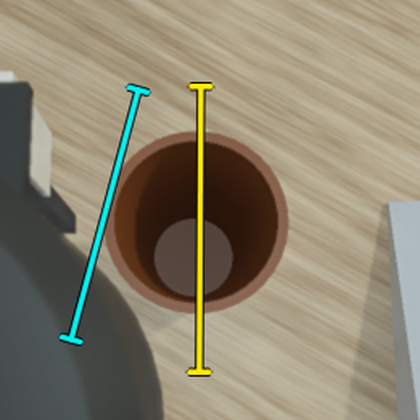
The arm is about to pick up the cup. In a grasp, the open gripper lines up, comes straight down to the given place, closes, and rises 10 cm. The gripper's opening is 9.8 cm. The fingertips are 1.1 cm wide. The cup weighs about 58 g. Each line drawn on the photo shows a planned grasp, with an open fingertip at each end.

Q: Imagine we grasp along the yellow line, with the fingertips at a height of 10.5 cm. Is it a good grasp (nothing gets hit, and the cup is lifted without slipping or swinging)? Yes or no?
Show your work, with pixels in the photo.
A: Open fingertips: (199, 372) and (200, 86)
Way in: clear.
The fingers overlap it by 0.2 cm from their tips.
Width at the pads: 6.1 cm
Once gripped, the pads press on it head-on.
Weight: about 58 g
Center of mass: (194, 243), 0.5 cm horizontally from the middle of where it's gripped
The pads can hold that.
Answer: Yes
